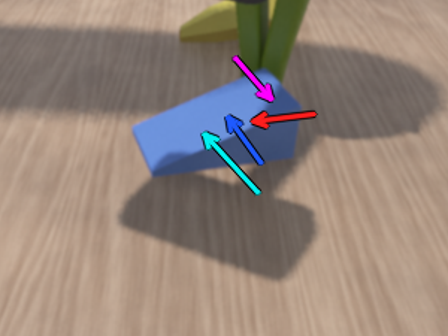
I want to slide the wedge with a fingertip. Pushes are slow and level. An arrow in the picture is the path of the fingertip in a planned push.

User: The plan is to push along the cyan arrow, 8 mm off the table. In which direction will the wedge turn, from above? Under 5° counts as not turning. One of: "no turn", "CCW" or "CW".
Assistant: CW
